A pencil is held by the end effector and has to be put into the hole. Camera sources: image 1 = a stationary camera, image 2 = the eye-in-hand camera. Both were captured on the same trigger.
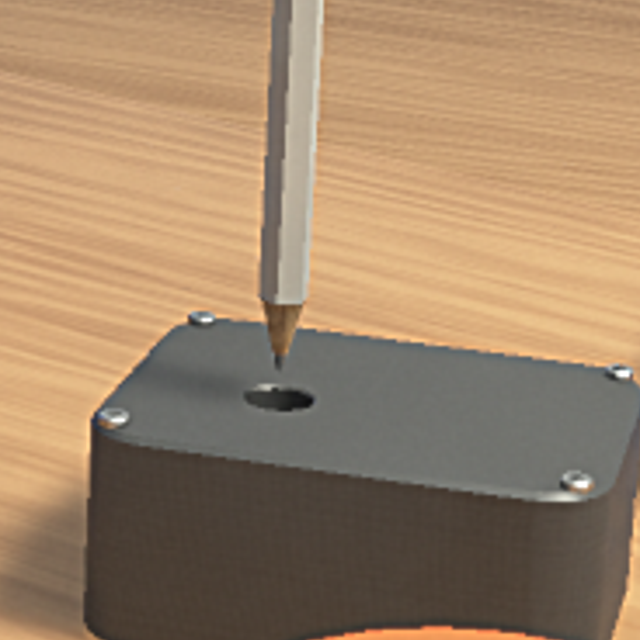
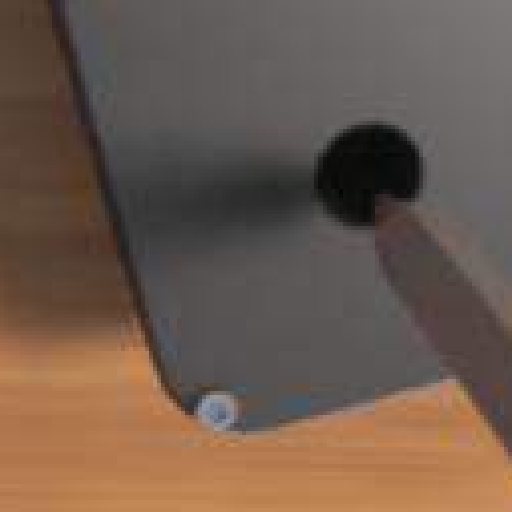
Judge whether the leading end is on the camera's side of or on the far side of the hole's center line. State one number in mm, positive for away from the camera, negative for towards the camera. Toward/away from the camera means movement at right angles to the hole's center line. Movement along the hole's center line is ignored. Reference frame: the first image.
-0.6

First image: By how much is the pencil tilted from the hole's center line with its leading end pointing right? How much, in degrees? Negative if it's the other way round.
0

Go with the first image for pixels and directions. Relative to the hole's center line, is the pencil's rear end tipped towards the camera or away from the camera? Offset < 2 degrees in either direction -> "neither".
neither
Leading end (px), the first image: [279, 370]
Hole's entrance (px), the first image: [279, 397]
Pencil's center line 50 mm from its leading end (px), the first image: [293, 92]
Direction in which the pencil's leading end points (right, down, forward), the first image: [-0.05, 0.97, 0.25]
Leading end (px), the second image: [380, 198]
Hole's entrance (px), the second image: [368, 177]
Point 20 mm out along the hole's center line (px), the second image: [416, 236]
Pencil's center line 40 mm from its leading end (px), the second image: [491, 342]
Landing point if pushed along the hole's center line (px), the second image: [368, 183]
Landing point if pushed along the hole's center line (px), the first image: [277, 399]
